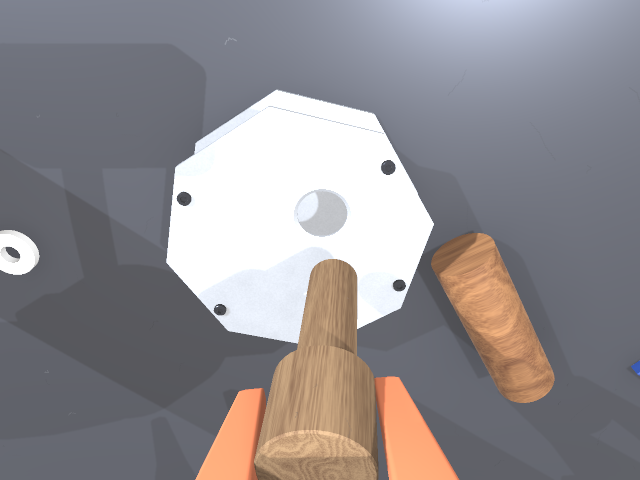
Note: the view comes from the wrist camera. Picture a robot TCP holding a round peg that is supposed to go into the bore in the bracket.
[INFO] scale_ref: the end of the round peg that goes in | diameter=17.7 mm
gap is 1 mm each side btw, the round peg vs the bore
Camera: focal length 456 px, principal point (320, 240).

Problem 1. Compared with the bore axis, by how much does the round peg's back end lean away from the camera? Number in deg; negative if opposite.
0
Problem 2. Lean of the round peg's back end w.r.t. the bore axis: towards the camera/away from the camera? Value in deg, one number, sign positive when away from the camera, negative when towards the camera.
0
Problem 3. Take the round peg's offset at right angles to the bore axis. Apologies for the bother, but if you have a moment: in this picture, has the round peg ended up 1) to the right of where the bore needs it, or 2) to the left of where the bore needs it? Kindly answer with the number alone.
1
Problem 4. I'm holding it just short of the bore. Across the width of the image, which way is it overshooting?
To the right.
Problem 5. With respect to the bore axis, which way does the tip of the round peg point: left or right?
right
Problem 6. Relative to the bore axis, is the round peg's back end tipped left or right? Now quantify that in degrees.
5° left
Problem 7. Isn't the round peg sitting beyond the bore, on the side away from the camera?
Yes
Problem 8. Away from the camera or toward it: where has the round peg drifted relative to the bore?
Away from it
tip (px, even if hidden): (333, 276)
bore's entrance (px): (322, 215)
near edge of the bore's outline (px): (321, 192)
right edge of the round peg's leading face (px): (352, 276)
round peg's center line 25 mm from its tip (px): (330, 318)
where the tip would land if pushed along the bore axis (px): (332, 254)
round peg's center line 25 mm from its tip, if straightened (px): (336, 317)
